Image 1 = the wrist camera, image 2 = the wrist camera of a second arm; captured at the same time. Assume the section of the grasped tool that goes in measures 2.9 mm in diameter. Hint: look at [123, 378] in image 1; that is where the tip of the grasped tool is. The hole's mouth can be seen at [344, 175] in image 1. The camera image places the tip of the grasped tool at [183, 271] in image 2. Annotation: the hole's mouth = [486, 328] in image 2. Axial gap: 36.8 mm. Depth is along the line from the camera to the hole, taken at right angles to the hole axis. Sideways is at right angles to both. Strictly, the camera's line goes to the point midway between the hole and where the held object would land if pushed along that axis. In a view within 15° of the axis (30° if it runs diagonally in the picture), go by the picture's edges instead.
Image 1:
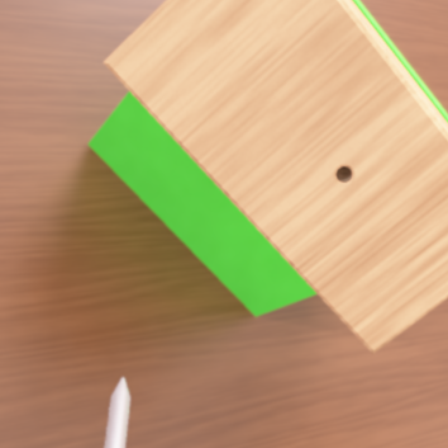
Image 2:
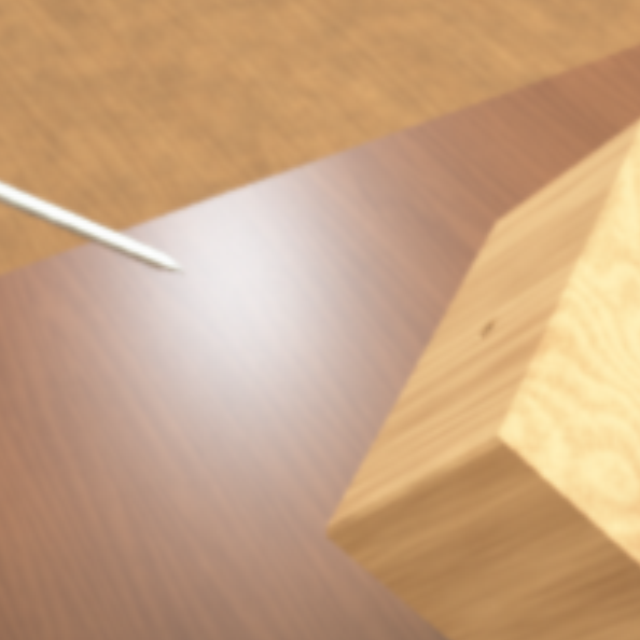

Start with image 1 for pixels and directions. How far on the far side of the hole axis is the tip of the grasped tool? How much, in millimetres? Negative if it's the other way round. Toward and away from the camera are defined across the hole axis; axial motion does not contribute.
+37
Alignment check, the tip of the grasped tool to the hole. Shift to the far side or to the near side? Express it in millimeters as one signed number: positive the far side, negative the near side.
-37
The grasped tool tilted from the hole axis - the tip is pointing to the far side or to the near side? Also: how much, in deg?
12° to the near side
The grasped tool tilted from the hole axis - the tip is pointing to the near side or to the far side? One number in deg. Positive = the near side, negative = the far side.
+12
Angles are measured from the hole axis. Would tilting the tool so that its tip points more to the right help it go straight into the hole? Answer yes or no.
yes
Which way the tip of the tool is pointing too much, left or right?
It points too much to the left.
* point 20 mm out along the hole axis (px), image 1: [341, 202]
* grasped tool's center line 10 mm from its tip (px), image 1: [117, 426]
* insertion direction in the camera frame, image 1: [-0.01, -0.39, 0.92]
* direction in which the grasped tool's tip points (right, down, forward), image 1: [-0.16, -0.64, 0.75]
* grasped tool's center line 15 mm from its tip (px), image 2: [100, 235]
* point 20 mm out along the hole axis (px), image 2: [392, 240]
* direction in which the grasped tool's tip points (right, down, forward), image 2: [0.82, 0.38, 0.43]
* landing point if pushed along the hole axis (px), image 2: [342, 410]
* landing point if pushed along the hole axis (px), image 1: [176, 292]
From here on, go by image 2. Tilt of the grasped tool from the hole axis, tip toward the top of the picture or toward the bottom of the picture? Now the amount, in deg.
17° up
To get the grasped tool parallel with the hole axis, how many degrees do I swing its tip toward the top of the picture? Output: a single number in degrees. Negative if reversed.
-17
